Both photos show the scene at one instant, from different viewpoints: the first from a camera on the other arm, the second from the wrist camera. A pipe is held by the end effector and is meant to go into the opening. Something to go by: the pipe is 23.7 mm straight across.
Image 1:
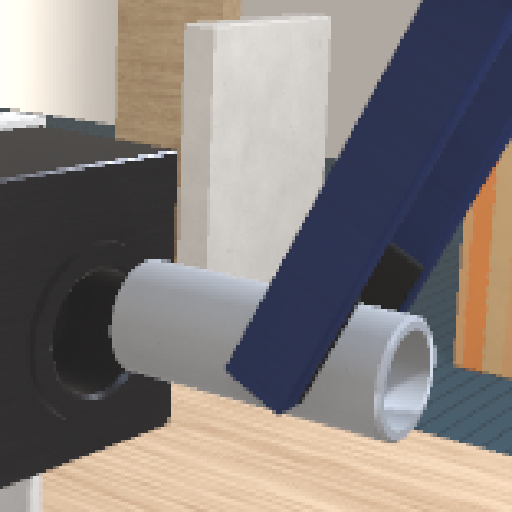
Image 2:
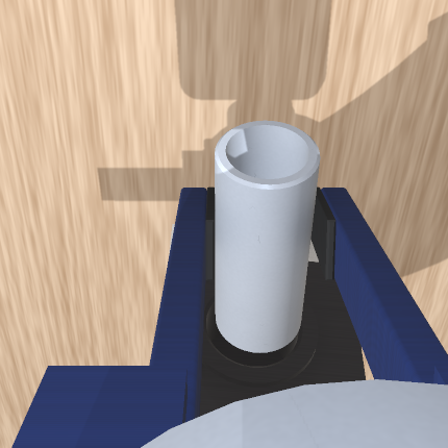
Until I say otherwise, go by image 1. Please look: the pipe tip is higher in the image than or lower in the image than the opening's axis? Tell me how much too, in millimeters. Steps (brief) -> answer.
Tip at (145, 315), opening at (102, 332)
Gap along the axis ≈ 12.3 mm
Pushed straight in, it lands at (103, 303)
Its miss has a component of 28.7 px up in the image
Scale that way ≈ 4.74 px/mm
Offset = 28.7 / 4.74 = 6.1 mm
Answer: Higher, 6.1 mm
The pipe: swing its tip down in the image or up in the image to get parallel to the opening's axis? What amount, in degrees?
Up, 2 degrees
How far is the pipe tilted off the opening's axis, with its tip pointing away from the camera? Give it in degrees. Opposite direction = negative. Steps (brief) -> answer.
If it were straight, the pipe would be seen about 50° from end-on
It's seen about 56° from end-on
Its back end leans 56 - 50 = 6° away from the camera, so its tip points towards the camera
Answer: -6
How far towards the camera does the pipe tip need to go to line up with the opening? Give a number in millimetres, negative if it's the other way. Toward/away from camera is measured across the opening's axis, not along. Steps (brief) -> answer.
Image 1: tip at (145, 315), opening at (102, 332)
Image 2: tip at (258, 315), opening at (252, 323)
Let g be the gap along the axis, d the offset away from image 1's camera, and s the offset downward in image 1
s ≈ -6.1 mm
In image 1 it looks 7.6 mm out along the axis: 0.75 g + 0.66 d + 0.01 s = 7.6
In image 2 it looks 1.0 mm across the axis (right is positive): -0.98 d + 0.22 s = 1.0
Solving: g = 12.3 mm, d = -2.4 mm
Answer: -2.4
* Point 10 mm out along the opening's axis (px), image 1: (136, 343)
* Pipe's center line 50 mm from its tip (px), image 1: (361, 368)
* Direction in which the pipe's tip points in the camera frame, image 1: [-0.82, -0.14, 0.56]
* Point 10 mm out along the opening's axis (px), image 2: (257, 302)
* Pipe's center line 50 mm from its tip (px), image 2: (265, 182)
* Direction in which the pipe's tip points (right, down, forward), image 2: [0.00, 0.78, 0.63]
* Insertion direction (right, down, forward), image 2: [-0.10, 0.77, 0.63]
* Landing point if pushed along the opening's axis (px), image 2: (252, 342)
